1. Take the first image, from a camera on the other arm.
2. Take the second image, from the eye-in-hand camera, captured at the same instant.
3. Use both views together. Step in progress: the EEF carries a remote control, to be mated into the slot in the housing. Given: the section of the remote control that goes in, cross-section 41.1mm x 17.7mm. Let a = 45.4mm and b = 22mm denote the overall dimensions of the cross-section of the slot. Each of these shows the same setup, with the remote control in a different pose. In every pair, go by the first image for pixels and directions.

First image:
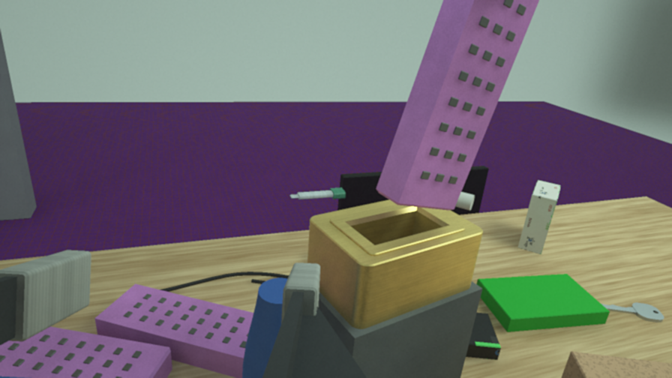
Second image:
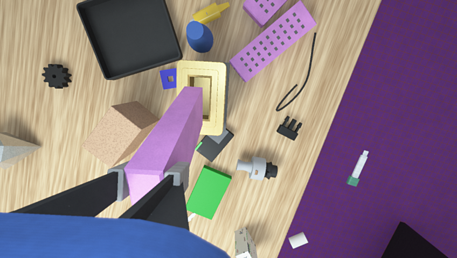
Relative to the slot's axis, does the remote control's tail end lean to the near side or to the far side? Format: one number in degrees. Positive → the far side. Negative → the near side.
+11

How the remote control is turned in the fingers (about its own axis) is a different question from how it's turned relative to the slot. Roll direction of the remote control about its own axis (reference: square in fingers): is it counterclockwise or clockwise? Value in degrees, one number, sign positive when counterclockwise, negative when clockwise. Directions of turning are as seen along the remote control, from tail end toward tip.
0

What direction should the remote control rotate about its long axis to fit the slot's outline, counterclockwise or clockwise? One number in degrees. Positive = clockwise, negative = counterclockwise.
0

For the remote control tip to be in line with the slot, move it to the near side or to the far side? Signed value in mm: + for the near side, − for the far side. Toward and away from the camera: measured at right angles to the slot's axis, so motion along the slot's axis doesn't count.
+2

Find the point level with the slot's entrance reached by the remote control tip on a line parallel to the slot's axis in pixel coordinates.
(411, 223)

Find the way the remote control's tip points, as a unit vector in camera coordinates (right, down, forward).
[-0.31, 0.92, 0.25]

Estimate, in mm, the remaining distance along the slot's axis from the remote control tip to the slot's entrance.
13 mm

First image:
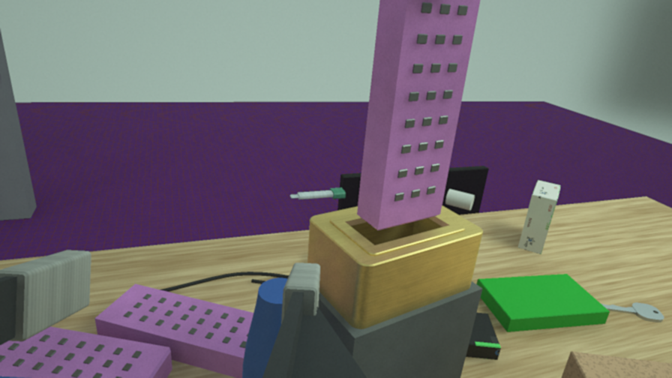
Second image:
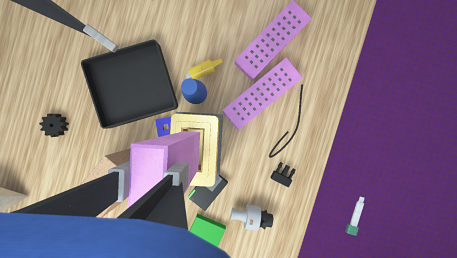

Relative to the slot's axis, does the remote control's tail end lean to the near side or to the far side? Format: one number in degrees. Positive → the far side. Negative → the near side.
0

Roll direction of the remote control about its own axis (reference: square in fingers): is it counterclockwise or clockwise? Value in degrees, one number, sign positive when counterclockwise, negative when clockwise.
0

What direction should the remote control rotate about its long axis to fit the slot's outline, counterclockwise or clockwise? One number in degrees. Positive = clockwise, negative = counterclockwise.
0

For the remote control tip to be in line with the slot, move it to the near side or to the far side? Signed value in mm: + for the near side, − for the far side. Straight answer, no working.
0

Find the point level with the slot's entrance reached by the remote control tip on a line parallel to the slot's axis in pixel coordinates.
(397, 223)

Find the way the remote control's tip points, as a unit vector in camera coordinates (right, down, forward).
[-0.08, 0.91, 0.40]

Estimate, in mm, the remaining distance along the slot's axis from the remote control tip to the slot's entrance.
4 mm

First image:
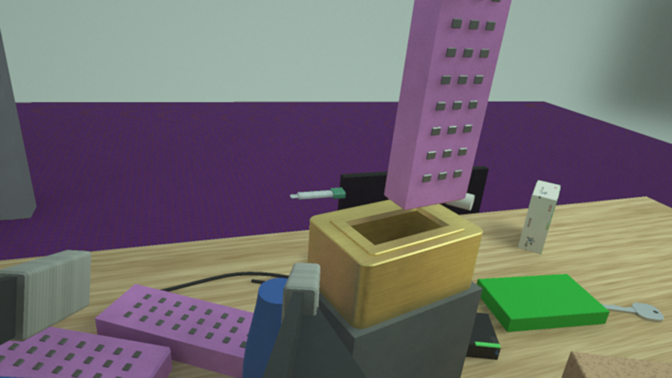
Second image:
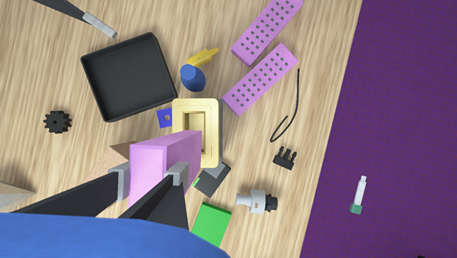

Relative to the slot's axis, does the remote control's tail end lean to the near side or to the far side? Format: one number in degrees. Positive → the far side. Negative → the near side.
0

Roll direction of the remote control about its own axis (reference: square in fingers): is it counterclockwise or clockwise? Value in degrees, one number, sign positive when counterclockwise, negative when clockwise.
+1

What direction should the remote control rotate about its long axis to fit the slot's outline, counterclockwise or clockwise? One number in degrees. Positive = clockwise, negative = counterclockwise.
-2

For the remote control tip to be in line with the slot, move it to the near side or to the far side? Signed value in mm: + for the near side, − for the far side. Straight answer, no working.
+13

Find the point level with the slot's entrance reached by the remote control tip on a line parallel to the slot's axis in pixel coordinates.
(421, 216)

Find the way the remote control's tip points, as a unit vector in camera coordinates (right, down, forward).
[-0.10, 0.91, 0.41]

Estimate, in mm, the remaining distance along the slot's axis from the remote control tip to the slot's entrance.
11 mm

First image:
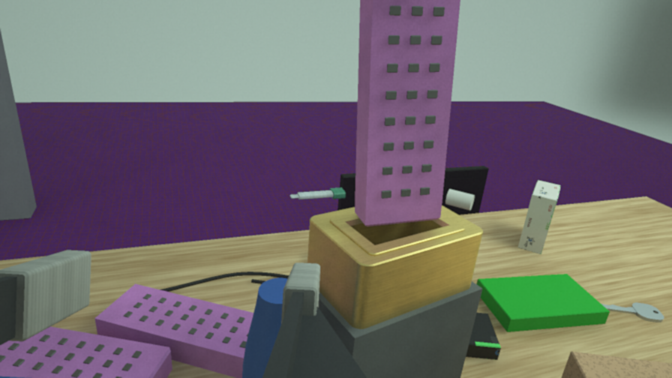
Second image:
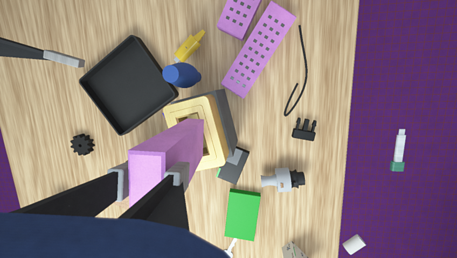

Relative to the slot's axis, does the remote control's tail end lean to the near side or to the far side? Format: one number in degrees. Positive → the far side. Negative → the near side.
+3

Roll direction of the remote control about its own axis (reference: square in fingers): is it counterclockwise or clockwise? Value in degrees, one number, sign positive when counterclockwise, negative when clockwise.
0

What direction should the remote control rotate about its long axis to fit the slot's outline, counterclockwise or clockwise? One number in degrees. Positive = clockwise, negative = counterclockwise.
-17

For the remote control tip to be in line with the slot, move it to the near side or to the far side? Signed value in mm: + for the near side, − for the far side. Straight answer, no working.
+3

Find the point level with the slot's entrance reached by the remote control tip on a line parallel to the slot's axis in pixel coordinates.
(396, 220)

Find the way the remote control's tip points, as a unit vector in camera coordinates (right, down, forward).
[-0.01, 0.94, 0.33]

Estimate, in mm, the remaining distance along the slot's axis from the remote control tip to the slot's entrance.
2 mm

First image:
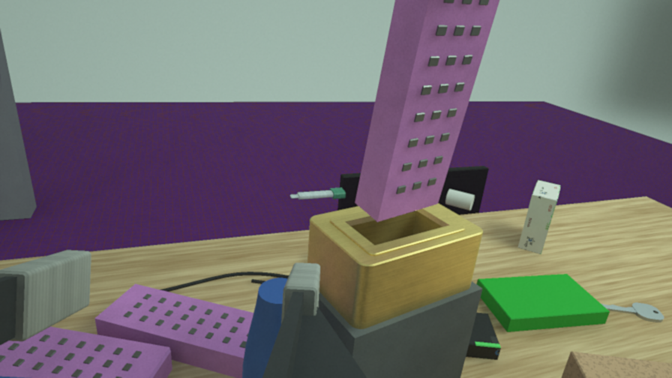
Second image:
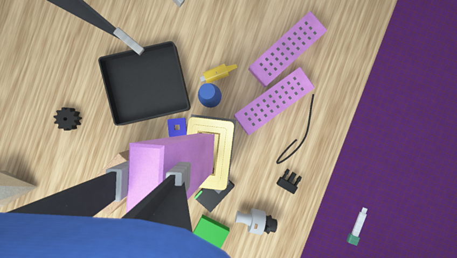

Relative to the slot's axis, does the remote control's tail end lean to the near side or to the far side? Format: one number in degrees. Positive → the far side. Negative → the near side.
-6

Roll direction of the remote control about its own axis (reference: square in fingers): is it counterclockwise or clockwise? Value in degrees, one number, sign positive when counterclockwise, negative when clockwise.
0

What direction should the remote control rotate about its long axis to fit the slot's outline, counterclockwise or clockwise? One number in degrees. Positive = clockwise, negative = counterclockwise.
+4

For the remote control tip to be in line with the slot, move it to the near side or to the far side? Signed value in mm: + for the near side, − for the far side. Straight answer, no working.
-2

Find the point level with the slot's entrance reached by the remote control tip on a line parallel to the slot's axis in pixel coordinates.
(394, 224)

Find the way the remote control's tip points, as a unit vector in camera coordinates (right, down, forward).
[-0.15, 0.85, 0.50]

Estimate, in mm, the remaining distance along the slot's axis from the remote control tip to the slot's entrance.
11 mm
